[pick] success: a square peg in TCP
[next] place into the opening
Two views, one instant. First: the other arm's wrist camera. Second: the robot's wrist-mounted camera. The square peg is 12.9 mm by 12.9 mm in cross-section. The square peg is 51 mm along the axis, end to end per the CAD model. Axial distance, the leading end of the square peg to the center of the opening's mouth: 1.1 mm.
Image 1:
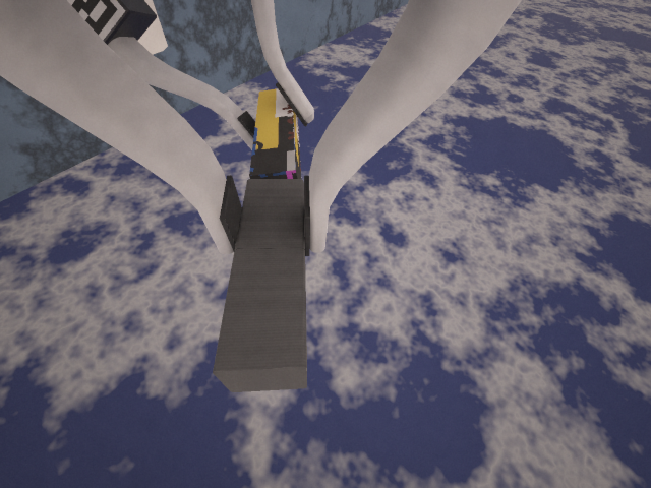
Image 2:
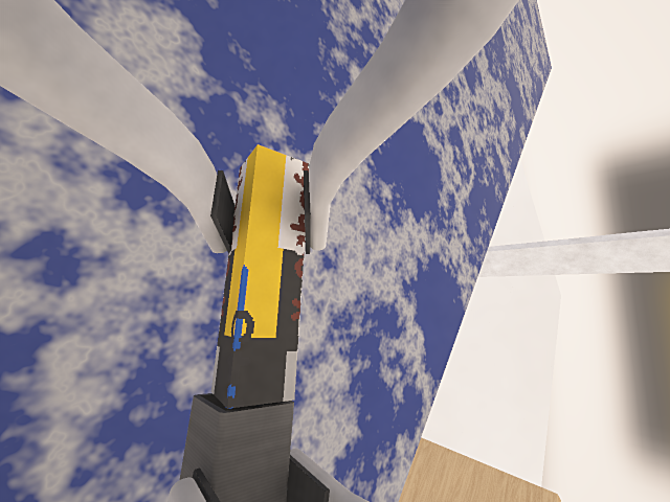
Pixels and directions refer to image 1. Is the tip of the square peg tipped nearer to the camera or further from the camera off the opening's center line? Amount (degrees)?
Further, 1°
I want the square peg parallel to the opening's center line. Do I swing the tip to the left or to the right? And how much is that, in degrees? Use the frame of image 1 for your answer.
Left, 2°
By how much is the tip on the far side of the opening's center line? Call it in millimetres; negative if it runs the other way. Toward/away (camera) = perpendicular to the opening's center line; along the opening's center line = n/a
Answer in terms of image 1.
-2.8
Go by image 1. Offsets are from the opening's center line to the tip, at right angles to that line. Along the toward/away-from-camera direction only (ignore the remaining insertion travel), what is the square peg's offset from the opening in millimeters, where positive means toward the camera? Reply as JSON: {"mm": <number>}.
{"mm": 2.8}
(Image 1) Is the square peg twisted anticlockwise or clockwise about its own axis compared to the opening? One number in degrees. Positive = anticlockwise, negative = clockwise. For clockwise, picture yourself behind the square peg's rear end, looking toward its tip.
-8
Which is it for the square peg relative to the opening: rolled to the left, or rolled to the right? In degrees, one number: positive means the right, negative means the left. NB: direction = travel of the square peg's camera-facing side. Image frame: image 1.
-8
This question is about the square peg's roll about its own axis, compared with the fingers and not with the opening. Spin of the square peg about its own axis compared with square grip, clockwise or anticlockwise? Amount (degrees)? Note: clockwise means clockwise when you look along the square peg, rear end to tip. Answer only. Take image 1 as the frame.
Anticlockwise, 28°
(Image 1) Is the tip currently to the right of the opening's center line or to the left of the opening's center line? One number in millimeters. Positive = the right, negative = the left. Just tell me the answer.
-0.2
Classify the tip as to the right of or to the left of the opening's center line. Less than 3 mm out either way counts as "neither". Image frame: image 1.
neither
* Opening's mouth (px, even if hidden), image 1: x=277, y=200
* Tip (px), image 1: x=277, y=190
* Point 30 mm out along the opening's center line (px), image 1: x=281, y=144
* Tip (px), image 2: x=251, y=395
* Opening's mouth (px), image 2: x=243, y=398
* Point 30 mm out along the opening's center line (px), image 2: x=261, y=259
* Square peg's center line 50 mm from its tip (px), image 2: x=273, y=171
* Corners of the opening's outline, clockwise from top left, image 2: x=199, y=395, x=257, y=389, x=288, y=401, x=225, y=410
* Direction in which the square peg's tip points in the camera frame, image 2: [-0.04, 0.97, -0.23]
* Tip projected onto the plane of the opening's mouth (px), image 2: x=250, y=401
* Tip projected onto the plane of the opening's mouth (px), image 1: x=277, y=192
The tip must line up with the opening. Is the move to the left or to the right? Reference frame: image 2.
Left
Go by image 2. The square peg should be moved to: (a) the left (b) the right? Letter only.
a
